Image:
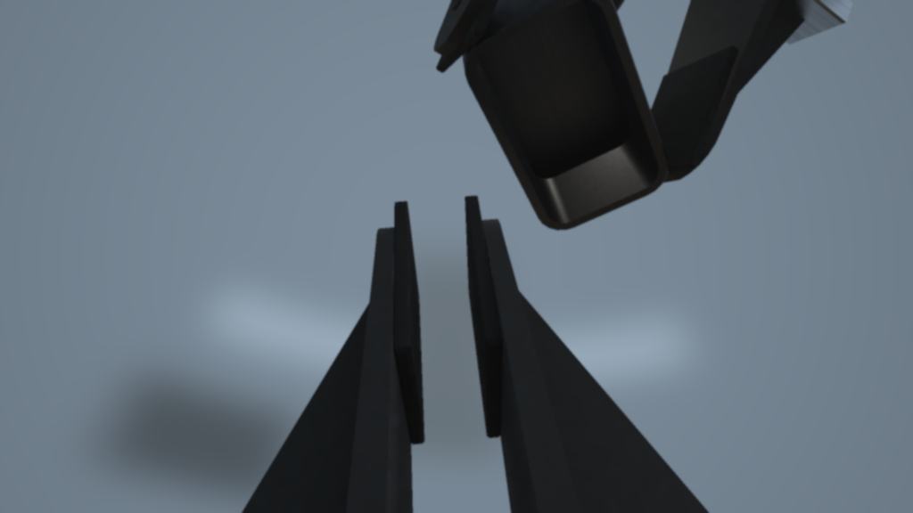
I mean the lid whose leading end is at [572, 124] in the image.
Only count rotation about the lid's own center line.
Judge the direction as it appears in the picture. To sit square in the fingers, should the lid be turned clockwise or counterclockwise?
counterclockwise
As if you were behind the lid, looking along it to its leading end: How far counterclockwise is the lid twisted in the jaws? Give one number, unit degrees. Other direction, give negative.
32
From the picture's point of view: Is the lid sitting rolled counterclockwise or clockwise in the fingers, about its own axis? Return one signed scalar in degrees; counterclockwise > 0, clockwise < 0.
-32
